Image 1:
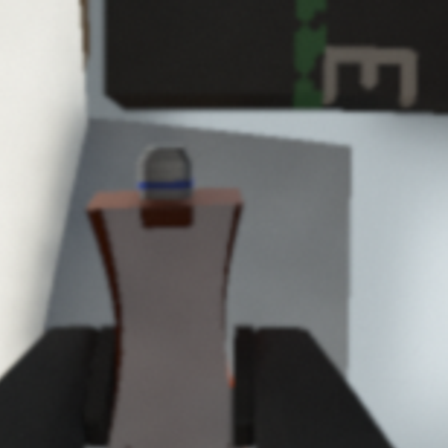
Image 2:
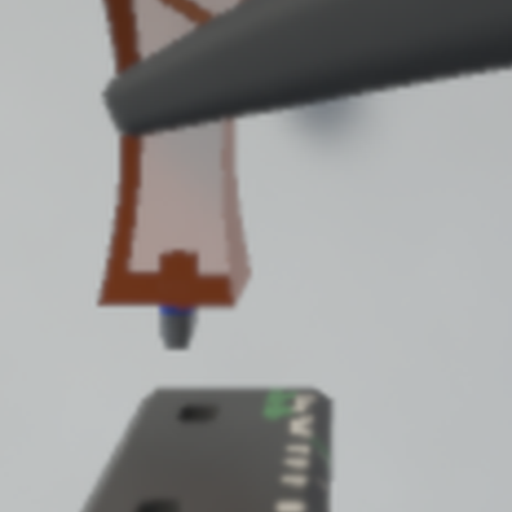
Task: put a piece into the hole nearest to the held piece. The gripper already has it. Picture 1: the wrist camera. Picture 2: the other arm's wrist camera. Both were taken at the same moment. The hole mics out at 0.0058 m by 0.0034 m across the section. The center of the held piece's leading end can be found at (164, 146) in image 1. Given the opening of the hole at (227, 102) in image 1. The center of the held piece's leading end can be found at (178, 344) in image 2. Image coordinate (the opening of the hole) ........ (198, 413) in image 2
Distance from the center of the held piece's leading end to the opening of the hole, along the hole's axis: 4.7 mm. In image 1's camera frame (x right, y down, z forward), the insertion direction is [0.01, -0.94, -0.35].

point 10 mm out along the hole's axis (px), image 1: (226, 202)
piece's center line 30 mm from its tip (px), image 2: (183, 11)
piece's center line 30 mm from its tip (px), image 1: (176, 420)
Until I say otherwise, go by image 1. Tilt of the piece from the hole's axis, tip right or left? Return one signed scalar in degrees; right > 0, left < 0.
-1.3
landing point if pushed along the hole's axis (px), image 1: (164, 101)
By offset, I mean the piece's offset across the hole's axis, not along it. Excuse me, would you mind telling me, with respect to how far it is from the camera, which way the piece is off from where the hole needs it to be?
Too far from the camera
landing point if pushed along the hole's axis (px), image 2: (179, 394)
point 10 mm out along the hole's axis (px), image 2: (196, 300)
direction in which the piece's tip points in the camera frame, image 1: [-0.01, -0.95, -0.32]
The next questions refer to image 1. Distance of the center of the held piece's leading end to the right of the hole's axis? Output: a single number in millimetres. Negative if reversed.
-6.2
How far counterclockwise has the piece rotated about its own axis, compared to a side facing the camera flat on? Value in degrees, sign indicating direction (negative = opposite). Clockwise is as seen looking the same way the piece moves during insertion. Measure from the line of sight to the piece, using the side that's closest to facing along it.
+2.2
